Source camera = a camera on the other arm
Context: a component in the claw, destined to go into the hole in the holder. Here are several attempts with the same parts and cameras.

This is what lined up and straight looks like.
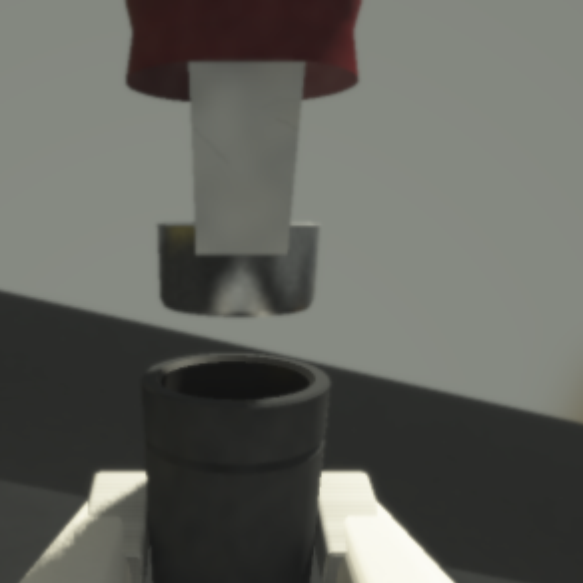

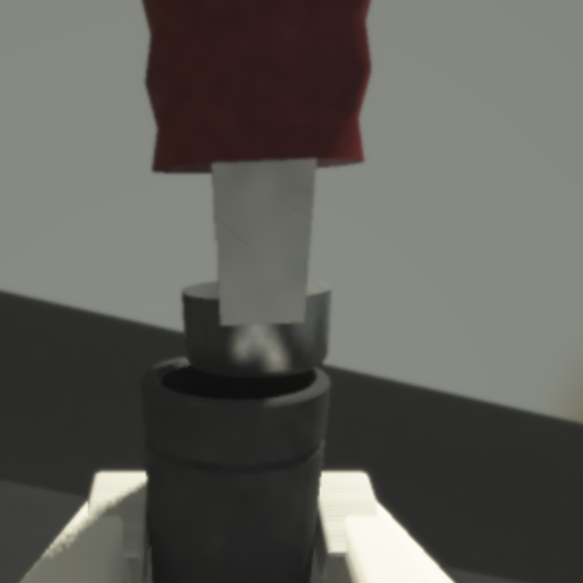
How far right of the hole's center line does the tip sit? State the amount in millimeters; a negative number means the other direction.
3.0
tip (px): (256, 358)

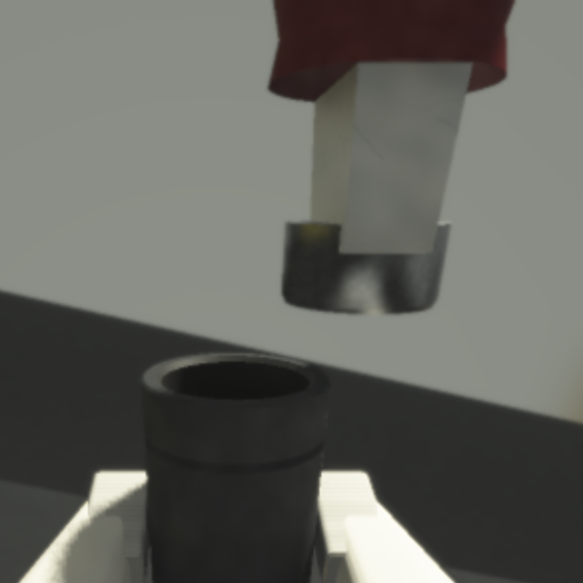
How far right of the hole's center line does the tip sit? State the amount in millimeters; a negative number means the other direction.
16.6
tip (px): (356, 302)

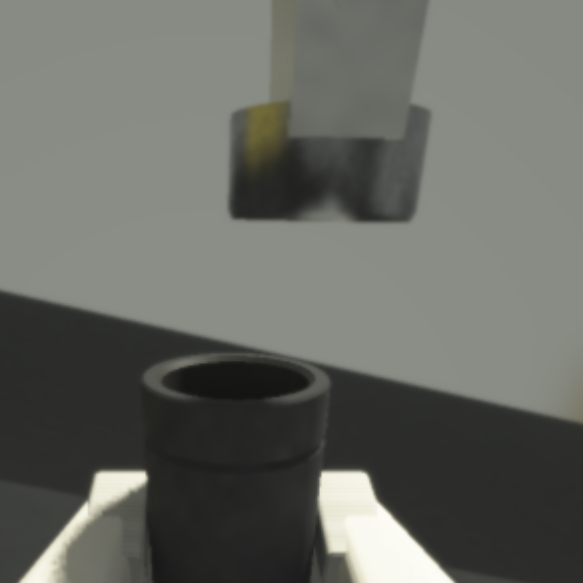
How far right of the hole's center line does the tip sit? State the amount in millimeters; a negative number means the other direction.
9.8
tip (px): (318, 221)

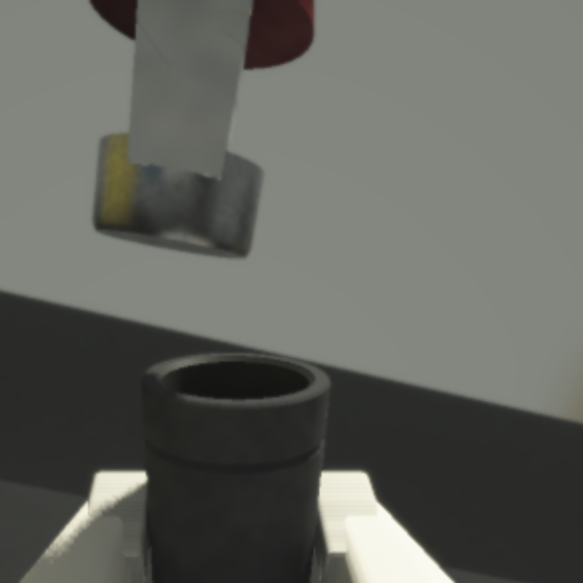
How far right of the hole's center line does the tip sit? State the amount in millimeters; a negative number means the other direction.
-8.8
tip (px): (171, 245)

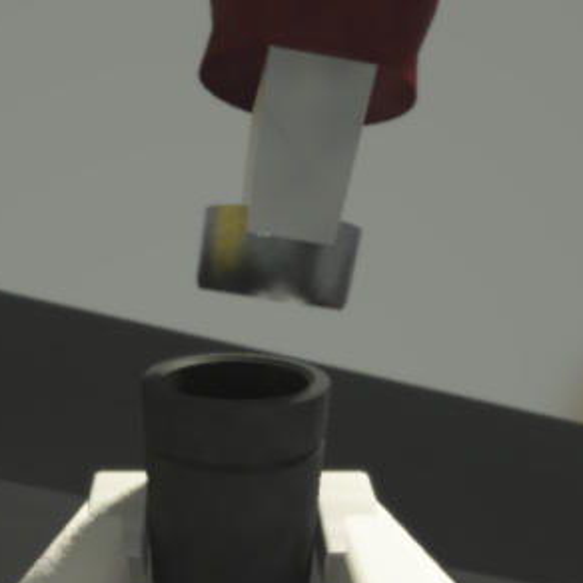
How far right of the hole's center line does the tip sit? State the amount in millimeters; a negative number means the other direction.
4.6
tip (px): (269, 299)
